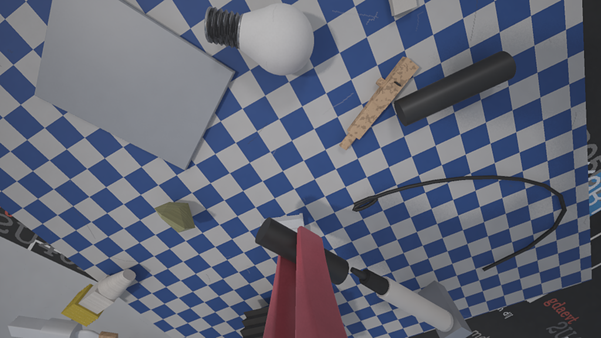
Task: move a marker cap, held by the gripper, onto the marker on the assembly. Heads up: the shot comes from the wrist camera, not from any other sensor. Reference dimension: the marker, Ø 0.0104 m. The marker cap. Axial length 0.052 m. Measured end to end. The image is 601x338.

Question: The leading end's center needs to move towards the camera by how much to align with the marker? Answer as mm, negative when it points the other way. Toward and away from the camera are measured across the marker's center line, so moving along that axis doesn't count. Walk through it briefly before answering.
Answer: Leading end at (340, 272), marker at (352, 269)
Gap along the axis ≈ 10.0 mm
Pushed straight on, it lands at (354, 279)
Its miss has a component of 5.8 px nearer to the camera
Scale that way ≈ 1.1 px/mm
Offset = 5.8 / 1.1 = 5.3 mm
Final answer: -5.3
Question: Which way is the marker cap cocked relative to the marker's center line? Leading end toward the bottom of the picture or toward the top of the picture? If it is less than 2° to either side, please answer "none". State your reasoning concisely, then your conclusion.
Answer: Leading end at (340, 272)
50 mm back along its center line: (265, 231)
If it were straight, that would be at (265, 231)
The difference has a component of 0.0 px toward the top of the picture
At about 2.05 px/mm, that's 0.0 / 2.05 = 0.0 mm
Its tail end leans asin(0.0 / 50) = 0° that way
Final answer: none
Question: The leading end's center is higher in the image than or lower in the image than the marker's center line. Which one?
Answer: lower
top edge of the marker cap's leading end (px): (346, 260)
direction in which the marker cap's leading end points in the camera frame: [0.80, 0.53, 0.28]
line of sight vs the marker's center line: 54°
